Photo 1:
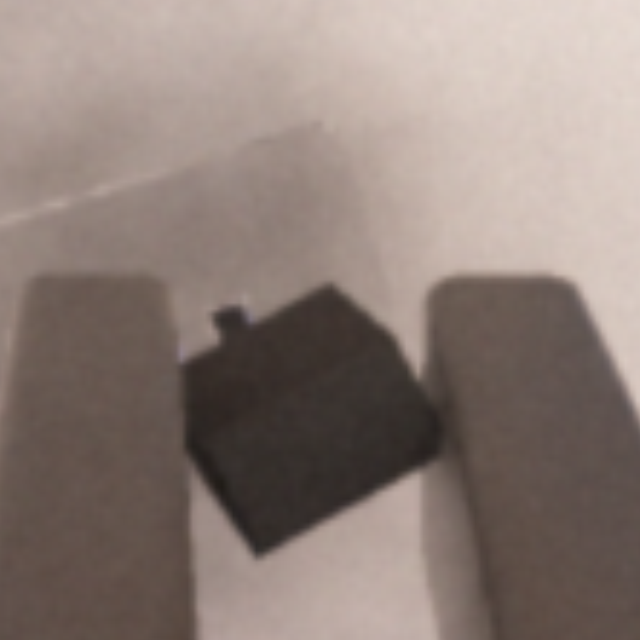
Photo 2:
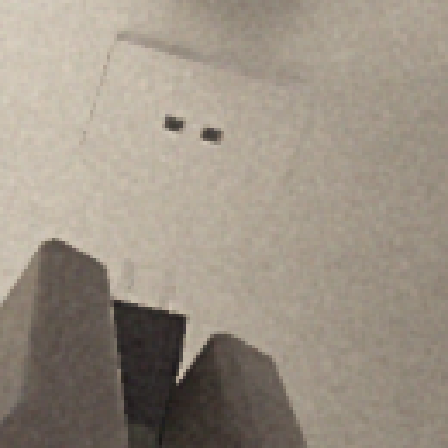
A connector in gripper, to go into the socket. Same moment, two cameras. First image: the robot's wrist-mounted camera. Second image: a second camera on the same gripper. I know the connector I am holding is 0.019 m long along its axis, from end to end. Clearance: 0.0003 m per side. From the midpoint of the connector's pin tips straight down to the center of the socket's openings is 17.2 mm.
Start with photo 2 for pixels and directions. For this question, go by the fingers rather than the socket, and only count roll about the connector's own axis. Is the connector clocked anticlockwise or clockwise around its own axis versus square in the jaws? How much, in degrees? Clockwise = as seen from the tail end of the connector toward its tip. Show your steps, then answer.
Across its tip, its midline runs from (124, 264) to (178, 276)
Square in the fingers, that would run from (128, 255) to (174, 285)
So it's rolled about 27° anticlockwise
Final answer: 27° anticlockwise

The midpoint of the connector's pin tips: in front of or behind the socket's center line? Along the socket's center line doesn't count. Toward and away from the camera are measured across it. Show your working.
Tip at (151, 270), socket at (192, 131)
Gap along the axis ≈ 17.2 mm
Pushed straight in, it lands at (169, 148)
Its miss has a component of 20.4 px away from the viewer
Scale that way ≈ 8.85 px/mm
Offset = 20.4 / 8.85 = 2.3 mm
Final answer: behind

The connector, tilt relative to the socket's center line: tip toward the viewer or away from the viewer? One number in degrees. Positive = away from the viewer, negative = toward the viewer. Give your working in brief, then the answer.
If it were straight, the connector would be seen about 41° from end-on
It's seen about 40° from end-on
Its tail end leans 41 - 40 = 1° toward the viewer, so its tip points away from the viewer
Final answer: 1

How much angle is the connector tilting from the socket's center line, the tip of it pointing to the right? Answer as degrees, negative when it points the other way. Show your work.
Tip at (151, 270)
10 mm back along its center line: (127, 351)
If it were straight, that would be at (138, 354)
The difference has a component of 11.1 px to the left
At about 13.01 px/mm, that's 11.1 / 13.01 = 0.9 mm
Its tail end leans asin(0.9 / 10) = 5° that way, so its tip points to the right
Final answer: 5

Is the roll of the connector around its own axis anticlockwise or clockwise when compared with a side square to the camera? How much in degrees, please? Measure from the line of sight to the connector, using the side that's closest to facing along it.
8° anticlockwise

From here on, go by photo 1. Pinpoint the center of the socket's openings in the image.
(195, 336)

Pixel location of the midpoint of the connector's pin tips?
(238, 350)

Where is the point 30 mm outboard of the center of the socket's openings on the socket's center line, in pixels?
(249, 501)

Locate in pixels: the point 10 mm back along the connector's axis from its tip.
(281, 397)

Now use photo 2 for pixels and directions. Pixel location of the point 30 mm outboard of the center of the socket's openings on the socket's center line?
(161, 362)

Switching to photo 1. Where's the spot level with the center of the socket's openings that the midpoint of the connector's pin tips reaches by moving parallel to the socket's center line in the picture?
(208, 272)
